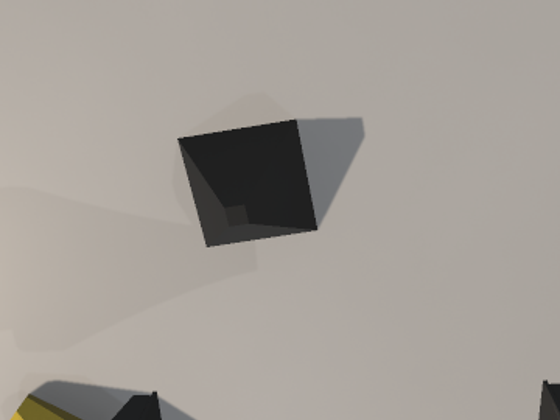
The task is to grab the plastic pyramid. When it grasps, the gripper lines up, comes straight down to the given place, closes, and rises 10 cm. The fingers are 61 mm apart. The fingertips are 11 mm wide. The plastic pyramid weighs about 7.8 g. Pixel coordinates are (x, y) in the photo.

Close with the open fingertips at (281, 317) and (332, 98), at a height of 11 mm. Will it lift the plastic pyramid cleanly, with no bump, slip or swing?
No
